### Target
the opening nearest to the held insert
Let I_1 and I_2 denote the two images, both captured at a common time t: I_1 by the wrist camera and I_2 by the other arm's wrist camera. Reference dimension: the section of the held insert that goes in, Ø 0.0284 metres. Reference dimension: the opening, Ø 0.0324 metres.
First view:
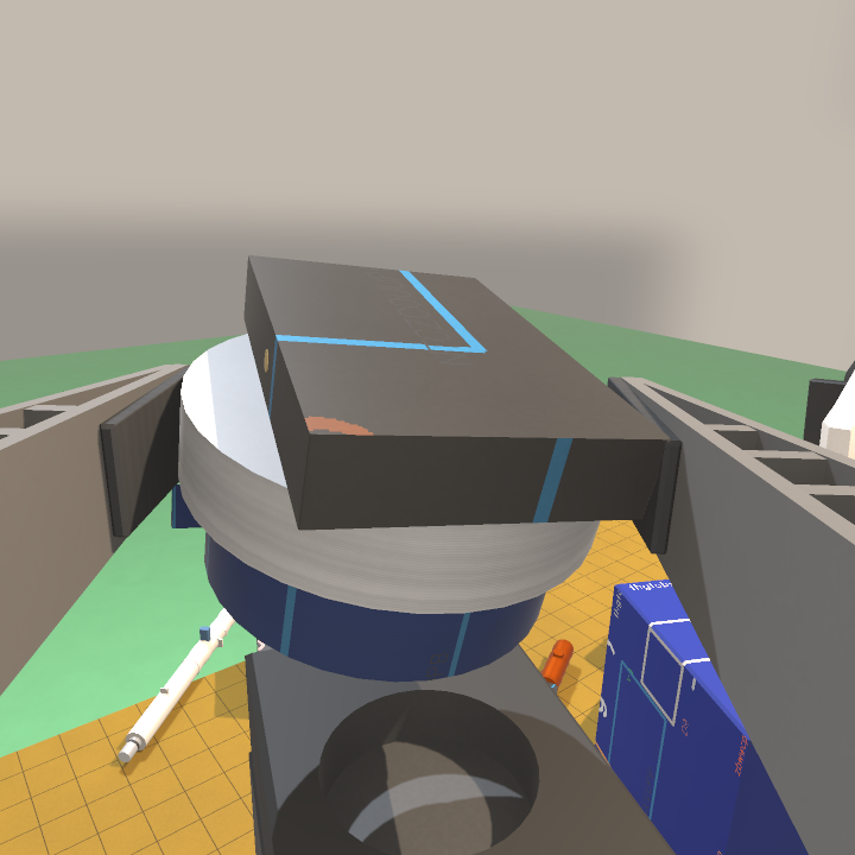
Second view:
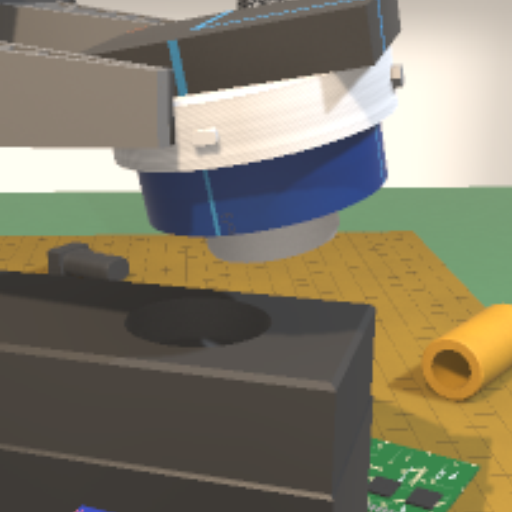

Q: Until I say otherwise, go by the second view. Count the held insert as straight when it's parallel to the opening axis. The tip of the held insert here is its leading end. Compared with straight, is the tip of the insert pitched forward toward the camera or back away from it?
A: The tip is pitched back away from the camera.
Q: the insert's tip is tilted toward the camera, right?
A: no
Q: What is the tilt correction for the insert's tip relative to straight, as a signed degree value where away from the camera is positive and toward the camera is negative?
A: -3°
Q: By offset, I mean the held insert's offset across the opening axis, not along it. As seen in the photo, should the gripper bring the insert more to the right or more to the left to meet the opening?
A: It should bring it more to the left.
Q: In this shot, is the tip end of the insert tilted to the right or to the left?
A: It's tilted to the right.
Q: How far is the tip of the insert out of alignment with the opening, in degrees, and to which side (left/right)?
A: 11 degrees, right
